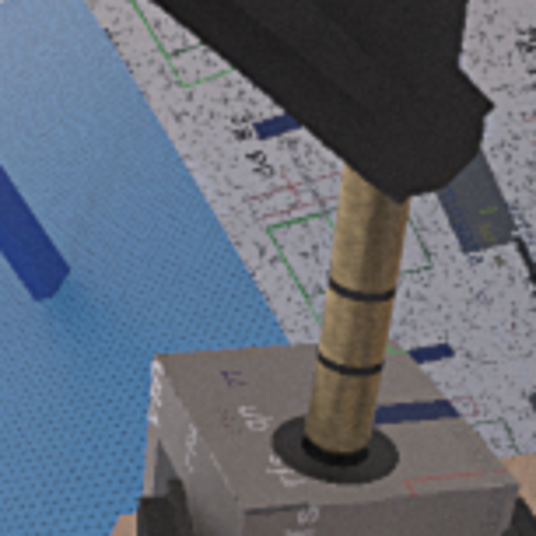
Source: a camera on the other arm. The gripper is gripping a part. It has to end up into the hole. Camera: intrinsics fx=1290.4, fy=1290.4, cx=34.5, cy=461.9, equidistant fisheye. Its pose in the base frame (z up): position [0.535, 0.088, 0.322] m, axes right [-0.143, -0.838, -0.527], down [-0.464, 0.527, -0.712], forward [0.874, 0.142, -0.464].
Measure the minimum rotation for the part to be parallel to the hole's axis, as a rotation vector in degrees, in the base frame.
[0, 0, 0]

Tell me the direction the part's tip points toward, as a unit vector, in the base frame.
[0.10, 0.53, -0.84]

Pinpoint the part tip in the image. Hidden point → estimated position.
(336,441)

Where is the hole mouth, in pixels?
(335,448)

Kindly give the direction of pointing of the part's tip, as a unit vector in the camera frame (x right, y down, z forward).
[-0.02, 0.83, 0.55]

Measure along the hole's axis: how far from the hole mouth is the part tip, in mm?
0.7 mm

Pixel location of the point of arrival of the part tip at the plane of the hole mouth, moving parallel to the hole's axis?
(335,448)

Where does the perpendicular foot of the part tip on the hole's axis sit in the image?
(336,441)

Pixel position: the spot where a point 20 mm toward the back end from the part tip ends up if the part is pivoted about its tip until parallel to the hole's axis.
(367,251)
